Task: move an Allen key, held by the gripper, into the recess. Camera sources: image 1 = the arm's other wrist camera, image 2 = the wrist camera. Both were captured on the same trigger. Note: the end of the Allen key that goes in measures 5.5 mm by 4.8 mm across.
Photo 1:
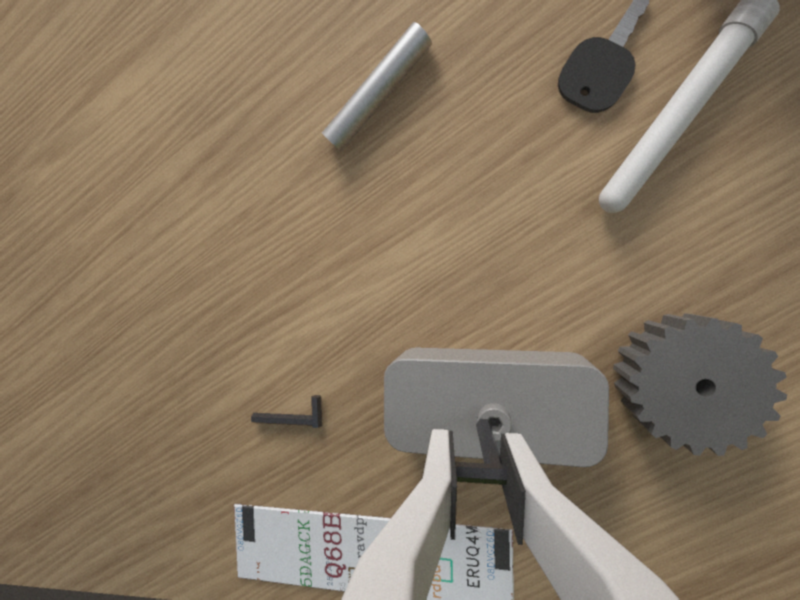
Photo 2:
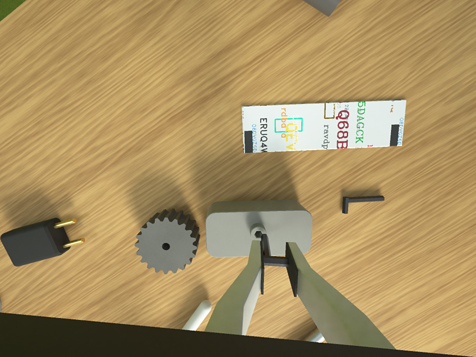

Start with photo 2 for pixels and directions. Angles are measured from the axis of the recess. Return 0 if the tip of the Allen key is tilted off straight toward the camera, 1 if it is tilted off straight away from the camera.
1

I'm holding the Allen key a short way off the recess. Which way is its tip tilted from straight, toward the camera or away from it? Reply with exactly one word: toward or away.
away

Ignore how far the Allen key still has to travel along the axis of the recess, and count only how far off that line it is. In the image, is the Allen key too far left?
No

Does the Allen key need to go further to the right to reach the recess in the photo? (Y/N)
N

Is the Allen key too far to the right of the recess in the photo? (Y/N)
Y

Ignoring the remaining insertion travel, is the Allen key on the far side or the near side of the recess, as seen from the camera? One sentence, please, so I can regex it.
It is on the far side.

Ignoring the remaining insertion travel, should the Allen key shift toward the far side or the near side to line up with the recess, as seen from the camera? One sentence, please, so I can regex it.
It should shift toward the near side.

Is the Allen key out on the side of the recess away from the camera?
Yes

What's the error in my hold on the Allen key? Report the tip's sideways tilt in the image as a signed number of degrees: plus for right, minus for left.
6°

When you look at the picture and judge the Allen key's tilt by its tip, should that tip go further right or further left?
The tip should go further left.
